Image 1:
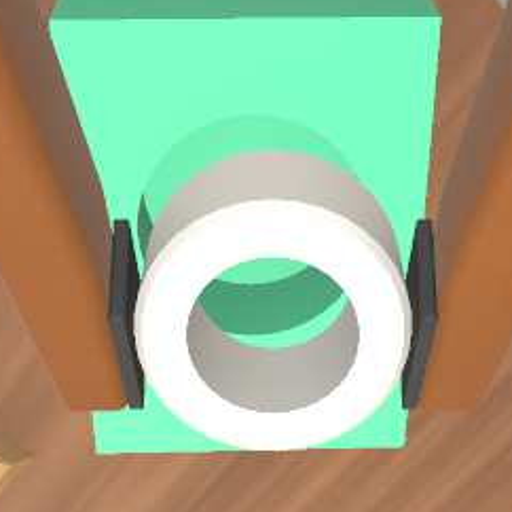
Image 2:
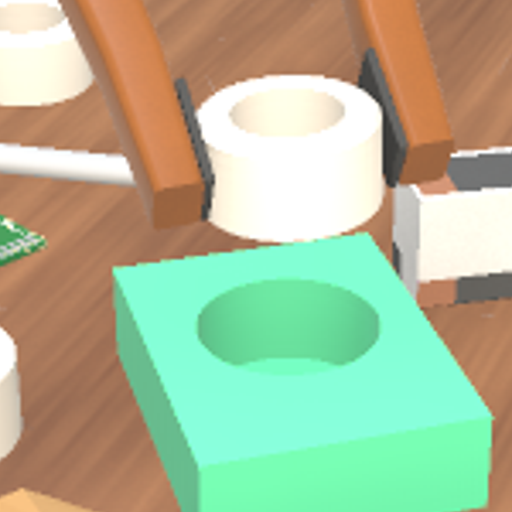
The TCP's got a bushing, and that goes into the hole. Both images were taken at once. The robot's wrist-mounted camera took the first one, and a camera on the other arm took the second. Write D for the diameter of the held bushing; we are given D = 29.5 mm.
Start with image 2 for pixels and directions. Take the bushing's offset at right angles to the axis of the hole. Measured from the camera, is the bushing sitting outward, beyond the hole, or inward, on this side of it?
Outward
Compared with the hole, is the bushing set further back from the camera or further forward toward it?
Further back
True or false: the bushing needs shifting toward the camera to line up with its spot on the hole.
True
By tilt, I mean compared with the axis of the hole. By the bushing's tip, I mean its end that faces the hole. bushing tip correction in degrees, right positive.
-3
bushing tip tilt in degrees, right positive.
3
